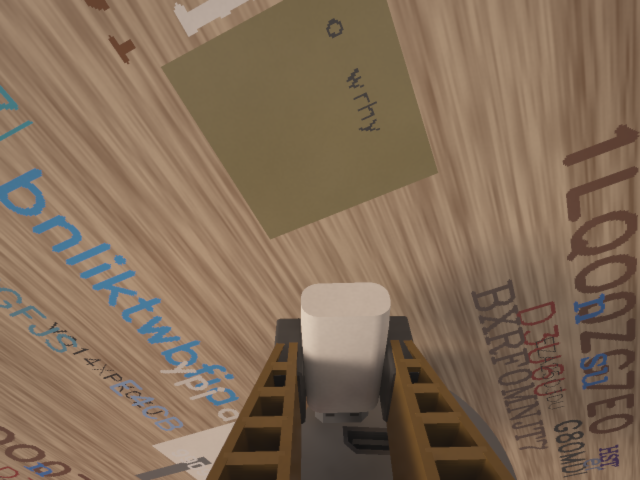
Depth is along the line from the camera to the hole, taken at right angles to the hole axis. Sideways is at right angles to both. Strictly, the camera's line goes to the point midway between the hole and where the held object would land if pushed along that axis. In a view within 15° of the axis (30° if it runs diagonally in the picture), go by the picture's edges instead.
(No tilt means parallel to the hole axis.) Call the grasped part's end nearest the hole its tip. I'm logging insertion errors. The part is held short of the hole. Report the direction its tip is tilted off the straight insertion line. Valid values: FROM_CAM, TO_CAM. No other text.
FROM_CAM
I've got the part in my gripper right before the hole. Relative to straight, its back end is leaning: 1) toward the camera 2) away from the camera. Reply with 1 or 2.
1
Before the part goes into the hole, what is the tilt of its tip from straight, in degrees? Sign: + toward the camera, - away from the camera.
-5.9°
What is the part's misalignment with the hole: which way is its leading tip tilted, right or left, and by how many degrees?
Right, 5.7 degrees
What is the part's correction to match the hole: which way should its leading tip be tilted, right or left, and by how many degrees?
Left, 5.7 degrees
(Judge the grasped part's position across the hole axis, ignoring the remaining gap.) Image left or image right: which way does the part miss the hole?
Image left
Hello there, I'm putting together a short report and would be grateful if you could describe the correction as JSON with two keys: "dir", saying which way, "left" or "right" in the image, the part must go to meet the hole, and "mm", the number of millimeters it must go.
{"dir": "right", "mm": 10.1}
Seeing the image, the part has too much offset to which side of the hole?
The left
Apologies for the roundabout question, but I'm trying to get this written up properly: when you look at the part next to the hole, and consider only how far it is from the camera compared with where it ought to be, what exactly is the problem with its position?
It's too far from the camera
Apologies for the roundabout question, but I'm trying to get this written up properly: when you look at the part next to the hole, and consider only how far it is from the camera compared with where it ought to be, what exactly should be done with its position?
Move it closer to the camera
